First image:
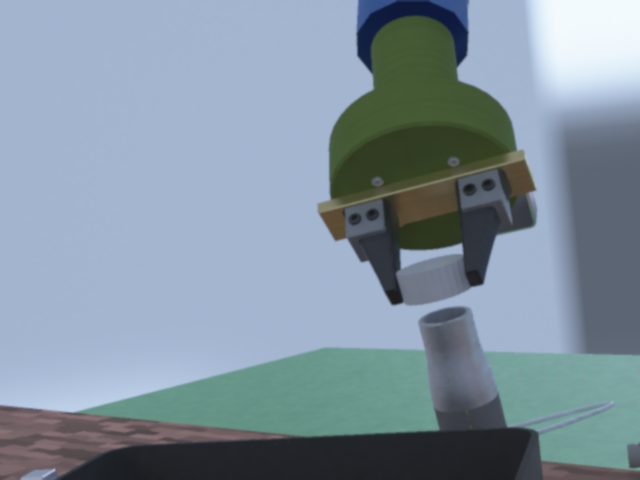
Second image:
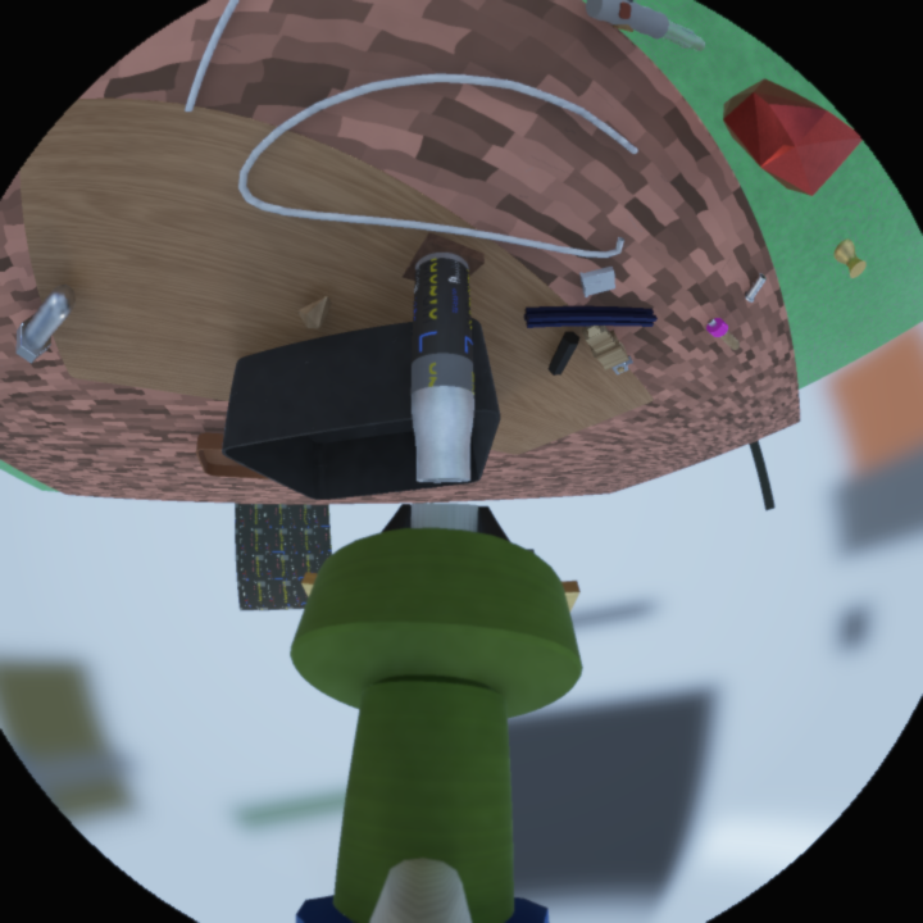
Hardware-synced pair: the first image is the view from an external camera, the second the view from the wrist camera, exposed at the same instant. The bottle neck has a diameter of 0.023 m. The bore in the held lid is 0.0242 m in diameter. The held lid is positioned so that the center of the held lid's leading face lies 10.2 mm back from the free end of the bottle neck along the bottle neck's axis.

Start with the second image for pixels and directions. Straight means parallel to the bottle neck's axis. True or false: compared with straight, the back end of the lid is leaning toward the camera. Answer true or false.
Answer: true
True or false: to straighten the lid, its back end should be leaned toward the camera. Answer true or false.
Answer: false
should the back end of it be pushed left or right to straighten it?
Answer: right
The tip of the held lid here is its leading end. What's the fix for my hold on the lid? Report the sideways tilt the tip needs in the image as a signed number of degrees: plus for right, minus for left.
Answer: -2°
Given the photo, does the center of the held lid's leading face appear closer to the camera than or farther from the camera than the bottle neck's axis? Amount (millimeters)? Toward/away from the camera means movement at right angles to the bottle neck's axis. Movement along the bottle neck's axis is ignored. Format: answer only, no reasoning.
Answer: Farther, 3.2 mm
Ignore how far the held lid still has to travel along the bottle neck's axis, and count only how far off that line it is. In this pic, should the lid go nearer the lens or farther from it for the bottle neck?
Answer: Nearer
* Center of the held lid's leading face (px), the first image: [438, 294]
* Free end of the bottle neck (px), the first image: [444, 315]
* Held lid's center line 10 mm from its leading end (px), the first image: [431, 271]
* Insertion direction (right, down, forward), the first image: [0.26, 0.95, 0.19]
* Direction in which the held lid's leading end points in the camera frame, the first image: [0.27, 0.96, 0.11]
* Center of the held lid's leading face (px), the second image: [444, 504]
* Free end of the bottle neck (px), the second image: [443, 481]
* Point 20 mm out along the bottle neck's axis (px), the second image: [444, 527]
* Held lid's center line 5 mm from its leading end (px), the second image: [444, 516]
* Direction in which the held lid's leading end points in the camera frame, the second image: [0.02, -0.98, 0.17]
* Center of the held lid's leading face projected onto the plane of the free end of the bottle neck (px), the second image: [444, 481]
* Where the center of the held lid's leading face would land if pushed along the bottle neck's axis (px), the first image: [444, 317]
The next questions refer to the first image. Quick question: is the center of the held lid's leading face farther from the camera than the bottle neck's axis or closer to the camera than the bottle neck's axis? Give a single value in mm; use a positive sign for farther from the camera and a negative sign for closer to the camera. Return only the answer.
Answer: -3.2
